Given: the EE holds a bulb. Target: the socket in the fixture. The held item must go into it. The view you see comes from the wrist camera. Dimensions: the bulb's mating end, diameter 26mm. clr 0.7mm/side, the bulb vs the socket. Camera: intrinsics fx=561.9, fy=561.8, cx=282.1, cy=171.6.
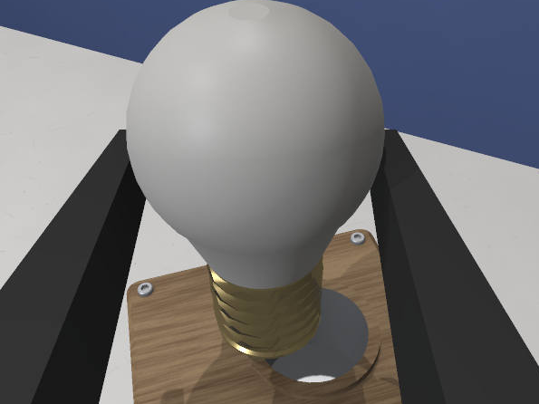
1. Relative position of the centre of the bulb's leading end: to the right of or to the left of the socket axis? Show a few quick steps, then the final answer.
Bottom at (268, 315), socket at (312, 331)
Gap along the axis ≈ 4.5 mm
Pushed straight in, it lands at (270, 326)
Its miss has a component of 41.7 px left
Scale that way ≈ 4.03 px/mm
Offset = 41.7 / 4.03 = 10.3 mm
=> left
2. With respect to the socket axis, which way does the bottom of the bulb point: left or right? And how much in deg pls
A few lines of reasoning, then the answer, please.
Bottom at (268, 315)
50 mm back along its center line: (258, 152)
If it were straight, that would be at (250, 152)
The difference has a component of 8.0 px right
At about 5.32 px/mm, that's 8.0 / 5.32 = 1.5 mm
Its tail end leans asin(1.5 / 50) = 2° that way, so its bottom points left
=> left, 2°
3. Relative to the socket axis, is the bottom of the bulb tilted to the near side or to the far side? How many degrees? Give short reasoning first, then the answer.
If it were straight, the bulb would be seen about 37° from end-on
It's seen about 36° from end-on
Its tail end leans 37 - 36 = 1° to the near side, so its bottom points to the far side
=> far side, 1°
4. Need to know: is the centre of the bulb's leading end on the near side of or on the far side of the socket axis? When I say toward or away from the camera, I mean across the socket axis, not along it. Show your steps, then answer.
Bottom at (268, 315), socket at (312, 331)
Gap along the axis ≈ 4.5 mm
Pushed straight in, it lands at (270, 326)
Its miss has a component of 8.2 px to the far side
Scale that way ≈ 3.42 px/mm
Offset = 8.2 / 3.42 = 2.4 mm
=> far side
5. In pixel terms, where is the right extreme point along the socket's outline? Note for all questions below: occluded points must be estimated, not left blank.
(367, 326)
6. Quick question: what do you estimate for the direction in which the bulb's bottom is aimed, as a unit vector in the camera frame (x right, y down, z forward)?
[0.02, 0.77, 0.63]
